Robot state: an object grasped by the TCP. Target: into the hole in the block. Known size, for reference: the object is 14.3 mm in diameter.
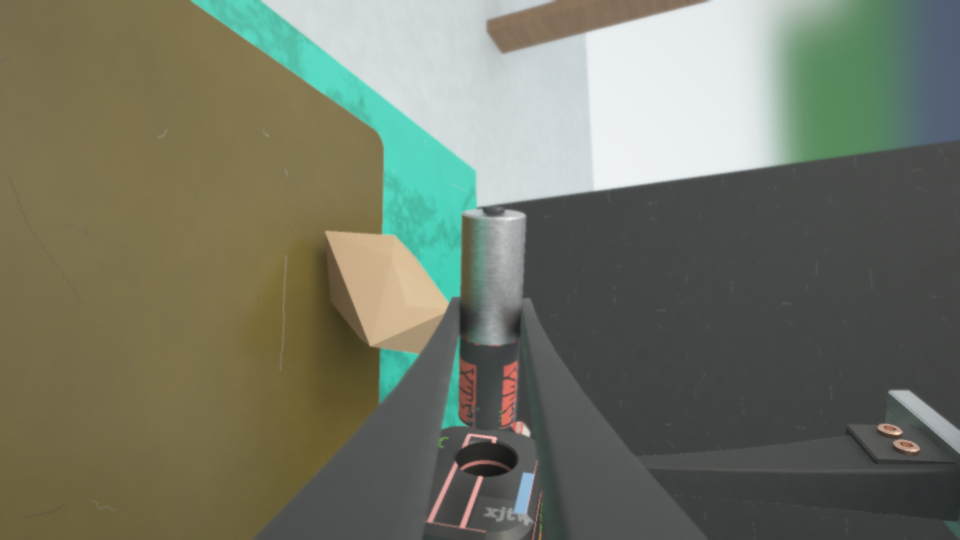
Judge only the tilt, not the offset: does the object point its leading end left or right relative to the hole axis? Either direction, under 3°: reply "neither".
neither
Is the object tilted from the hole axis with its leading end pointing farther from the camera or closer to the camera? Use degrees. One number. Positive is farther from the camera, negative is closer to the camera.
+1
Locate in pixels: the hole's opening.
(486, 457)
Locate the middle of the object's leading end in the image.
(487, 416)
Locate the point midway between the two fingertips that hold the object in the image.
(490, 309)
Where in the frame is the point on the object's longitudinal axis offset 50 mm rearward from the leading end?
(493, 212)
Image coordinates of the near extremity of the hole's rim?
(485, 475)
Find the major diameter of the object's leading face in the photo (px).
58 px
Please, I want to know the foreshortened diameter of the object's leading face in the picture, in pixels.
30 px
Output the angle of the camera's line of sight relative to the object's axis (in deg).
60°
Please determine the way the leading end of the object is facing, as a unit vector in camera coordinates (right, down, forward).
[-0.03, 0.97, 0.26]
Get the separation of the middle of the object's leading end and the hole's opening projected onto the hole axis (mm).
11 mm
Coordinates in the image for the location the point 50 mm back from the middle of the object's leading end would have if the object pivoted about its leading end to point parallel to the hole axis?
(492, 212)
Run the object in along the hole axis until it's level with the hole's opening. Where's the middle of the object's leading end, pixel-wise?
(486, 456)
